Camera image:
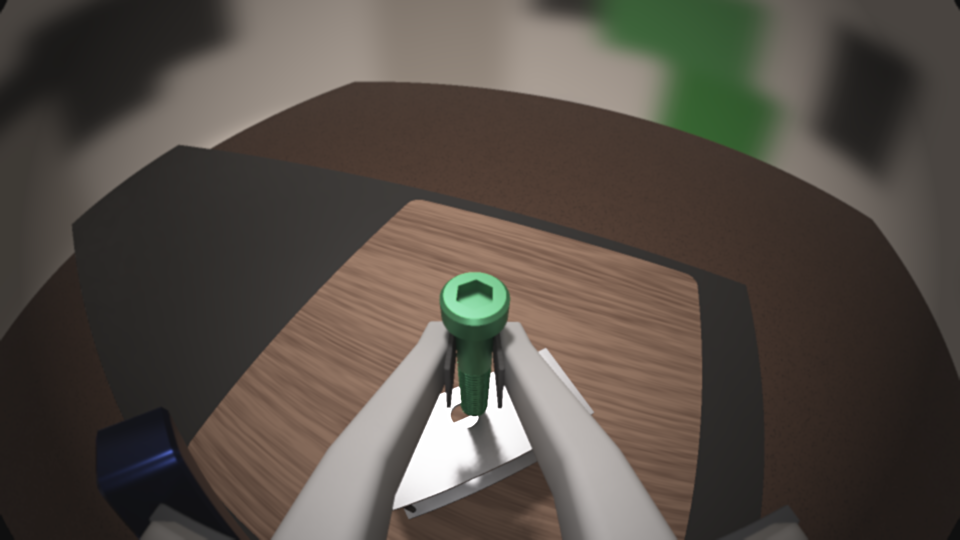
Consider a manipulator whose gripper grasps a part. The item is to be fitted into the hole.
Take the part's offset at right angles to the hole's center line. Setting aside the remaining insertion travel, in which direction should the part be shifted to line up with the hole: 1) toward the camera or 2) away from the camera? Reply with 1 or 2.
1

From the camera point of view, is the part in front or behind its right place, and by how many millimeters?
Behind, 1.4 mm

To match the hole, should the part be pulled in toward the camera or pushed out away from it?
Pulled in

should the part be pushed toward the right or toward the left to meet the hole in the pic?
toward the left

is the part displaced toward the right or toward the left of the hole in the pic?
toward the right
